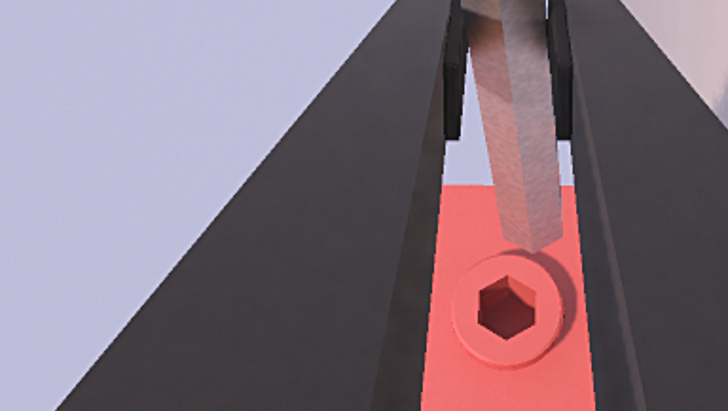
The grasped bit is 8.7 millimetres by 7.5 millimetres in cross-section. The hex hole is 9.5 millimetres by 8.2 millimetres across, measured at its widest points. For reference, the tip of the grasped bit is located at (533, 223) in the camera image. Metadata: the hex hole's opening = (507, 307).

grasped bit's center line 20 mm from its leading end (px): (523, 150)
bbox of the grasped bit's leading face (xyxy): [507, 198, 558, 249]
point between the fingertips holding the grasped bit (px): (508, 13)
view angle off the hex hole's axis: 17 degrees
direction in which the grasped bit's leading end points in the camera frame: [0.07, 0.57, 0.82]
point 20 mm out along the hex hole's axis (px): (502, 261)
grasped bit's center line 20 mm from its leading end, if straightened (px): (530, 161)
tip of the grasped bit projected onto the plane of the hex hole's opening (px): (535, 282)
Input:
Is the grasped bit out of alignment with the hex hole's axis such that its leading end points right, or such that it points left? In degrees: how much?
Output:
2 degrees right
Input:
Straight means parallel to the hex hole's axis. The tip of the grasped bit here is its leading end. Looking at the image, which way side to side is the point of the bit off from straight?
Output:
Right
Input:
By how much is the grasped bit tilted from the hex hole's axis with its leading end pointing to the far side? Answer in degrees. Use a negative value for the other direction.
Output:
-4
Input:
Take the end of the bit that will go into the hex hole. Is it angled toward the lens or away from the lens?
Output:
Toward the lens
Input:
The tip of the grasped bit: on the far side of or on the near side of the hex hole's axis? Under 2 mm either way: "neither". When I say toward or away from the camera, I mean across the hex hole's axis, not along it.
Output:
far side
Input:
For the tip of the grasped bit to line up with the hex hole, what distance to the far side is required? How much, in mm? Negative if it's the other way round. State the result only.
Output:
-3
